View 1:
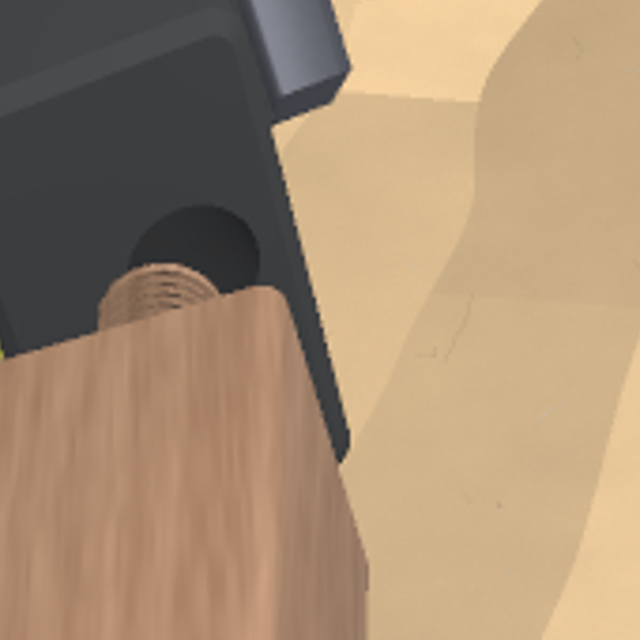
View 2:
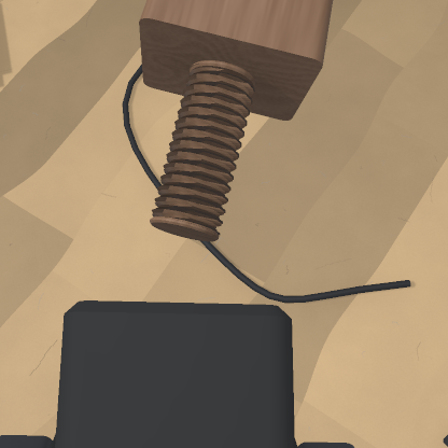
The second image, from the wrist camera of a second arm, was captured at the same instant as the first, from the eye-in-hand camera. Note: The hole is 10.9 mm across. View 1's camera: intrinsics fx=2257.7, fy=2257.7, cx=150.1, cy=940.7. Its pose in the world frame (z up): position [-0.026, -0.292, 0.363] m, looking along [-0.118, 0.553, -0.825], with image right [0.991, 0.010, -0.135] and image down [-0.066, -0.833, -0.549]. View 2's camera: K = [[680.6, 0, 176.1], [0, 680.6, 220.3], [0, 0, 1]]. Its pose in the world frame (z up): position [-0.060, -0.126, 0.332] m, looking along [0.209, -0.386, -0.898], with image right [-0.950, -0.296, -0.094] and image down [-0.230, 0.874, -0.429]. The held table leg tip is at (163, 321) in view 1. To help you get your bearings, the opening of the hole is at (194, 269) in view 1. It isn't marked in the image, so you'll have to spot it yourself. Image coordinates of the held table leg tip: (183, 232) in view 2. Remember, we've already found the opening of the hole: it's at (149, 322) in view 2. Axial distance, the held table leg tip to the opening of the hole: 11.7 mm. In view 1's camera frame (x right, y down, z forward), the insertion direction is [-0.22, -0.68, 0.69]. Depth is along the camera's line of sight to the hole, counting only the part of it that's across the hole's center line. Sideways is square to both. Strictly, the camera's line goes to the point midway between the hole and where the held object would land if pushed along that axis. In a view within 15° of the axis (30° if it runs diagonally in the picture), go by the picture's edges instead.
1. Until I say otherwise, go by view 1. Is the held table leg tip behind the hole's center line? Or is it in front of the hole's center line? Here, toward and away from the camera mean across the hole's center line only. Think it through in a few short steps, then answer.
View 1: tip at (163, 321), hole at (194, 269)
View 2: tip at (183, 232), hole at (149, 322)
Let g be the gap along the axis, d the offset away from view 1's camera, and s the offset to the right in view 1
s ≈ -3.8 mm
In view 1 it looks 2.2 mm out along the axis: 0.52 g + 0.86 d + 0.02 s = 2.2
In view 2 it looks 12.1 mm out along the axis: 0.99 g - 0.13 d + 0.01 s = 12.1
Solving: g = 11.7 mm, d = -4.4 mm
So: In front
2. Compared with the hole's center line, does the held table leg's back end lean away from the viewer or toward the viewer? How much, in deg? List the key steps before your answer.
Tip at (163, 321)
30 mm back along its center line: (156, 542)
If it were straight, that would be at (266, 547)
The difference has a component of 45.0 px toward the viewer
At about 12.3 px/mm, that's 45.0 / 12.3 = 3.7 mm
Its back end leans asin(3.7 / 30) = 7° that way, so its tip points away from the viewer
So: 7° toward
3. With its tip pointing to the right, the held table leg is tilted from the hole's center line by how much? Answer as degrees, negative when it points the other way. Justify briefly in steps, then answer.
Tip at (163, 321)
30 mm back along its center line: (156, 542)
If it were straight, that would be at (266, 547)
The difference has a component of 96.5 px to the left
At about 15.36 px/mm, that's 96.5 / 15.36 = 6.3 mm
Its back end leans asin(6.3 / 30) = 12° that way, so its tip points to the right
So: 12
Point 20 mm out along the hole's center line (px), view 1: (258, 400)
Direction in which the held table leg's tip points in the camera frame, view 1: [0.02, -0.68, 0.73]
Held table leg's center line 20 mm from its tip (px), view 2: (218, 95)
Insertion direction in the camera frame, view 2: [-0.02, 0.96, -0.27]
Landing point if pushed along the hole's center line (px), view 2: (181, 319)
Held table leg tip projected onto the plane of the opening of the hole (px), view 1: (129, 247)
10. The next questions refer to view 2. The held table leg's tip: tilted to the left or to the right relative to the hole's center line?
Left
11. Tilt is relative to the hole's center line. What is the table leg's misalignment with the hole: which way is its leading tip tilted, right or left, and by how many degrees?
Left, 13 degrees
